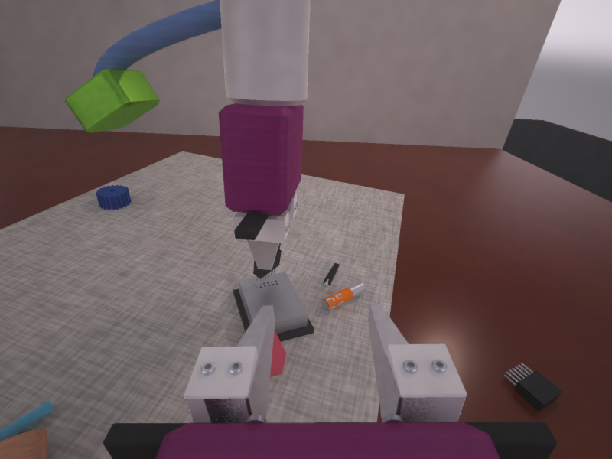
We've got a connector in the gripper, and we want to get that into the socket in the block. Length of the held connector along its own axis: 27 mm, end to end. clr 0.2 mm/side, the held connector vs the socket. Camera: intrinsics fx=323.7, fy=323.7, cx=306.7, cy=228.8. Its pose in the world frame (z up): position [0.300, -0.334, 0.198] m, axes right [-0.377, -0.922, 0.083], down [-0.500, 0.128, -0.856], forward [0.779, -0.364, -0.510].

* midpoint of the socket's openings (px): [266, 284]
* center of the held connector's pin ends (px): [265, 276]
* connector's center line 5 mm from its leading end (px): [266, 272]
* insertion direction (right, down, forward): [-0.08, 0.86, 0.51]
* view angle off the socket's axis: 49°
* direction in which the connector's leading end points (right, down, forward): [-0.15, 0.75, 0.64]
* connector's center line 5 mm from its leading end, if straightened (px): [265, 272]
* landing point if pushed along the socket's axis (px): [265, 282]
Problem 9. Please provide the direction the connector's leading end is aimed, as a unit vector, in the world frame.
[0.18, 0.01, -0.98]
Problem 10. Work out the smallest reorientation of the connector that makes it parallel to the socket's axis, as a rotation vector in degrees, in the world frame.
[0, 10, 0]
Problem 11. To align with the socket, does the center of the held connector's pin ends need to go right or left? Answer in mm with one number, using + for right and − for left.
+0.7
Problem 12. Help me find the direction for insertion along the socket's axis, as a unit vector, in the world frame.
[0.00, 0.00, -1.00]
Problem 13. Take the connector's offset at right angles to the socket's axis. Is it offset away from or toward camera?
Away
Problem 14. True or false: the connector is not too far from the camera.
False
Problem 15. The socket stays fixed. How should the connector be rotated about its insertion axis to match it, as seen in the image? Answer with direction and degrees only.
clockwise 30 degrees
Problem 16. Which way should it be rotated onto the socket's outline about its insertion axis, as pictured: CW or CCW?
CW
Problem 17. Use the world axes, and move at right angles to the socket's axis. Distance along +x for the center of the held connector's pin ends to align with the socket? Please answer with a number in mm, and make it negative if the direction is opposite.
-2.6
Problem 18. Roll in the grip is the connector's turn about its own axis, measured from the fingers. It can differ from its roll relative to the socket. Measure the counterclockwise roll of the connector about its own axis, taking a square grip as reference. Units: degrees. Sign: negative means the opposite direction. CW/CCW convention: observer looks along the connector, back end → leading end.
-30
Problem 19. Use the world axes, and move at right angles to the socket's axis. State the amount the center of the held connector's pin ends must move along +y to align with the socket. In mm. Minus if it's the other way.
+0.1
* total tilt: 10°
